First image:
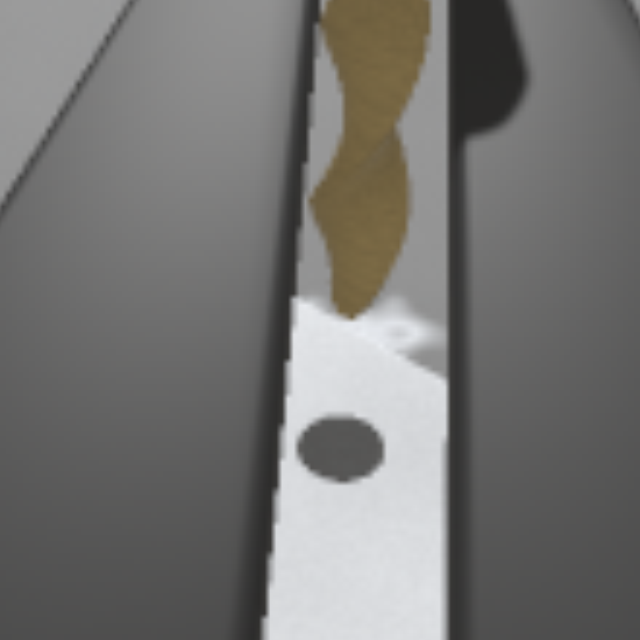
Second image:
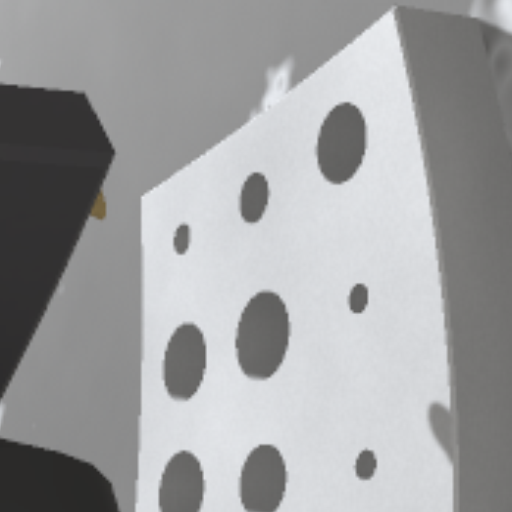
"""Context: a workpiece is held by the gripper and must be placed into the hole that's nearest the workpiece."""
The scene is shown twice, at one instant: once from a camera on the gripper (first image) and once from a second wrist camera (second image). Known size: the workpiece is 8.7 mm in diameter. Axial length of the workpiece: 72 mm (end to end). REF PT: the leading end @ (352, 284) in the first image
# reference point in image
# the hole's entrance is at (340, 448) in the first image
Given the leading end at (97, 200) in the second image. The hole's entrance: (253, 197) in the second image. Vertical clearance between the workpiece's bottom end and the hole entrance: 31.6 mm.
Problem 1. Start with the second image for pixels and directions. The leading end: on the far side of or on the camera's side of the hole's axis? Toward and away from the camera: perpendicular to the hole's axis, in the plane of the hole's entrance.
Camera's side
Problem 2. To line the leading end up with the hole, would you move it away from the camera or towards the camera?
Away
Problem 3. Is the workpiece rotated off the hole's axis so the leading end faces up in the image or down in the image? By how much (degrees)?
0 deg
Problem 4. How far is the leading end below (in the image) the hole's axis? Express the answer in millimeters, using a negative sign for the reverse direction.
2.4
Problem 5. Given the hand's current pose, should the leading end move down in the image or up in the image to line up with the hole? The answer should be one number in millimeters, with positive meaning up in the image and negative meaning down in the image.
2.4
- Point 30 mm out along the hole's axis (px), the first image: (358, 267)
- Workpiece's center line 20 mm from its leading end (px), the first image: (365, 134)
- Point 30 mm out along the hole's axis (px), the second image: (101, 185)
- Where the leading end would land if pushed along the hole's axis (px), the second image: (260, 212)
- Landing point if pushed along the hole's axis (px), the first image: (334, 474)
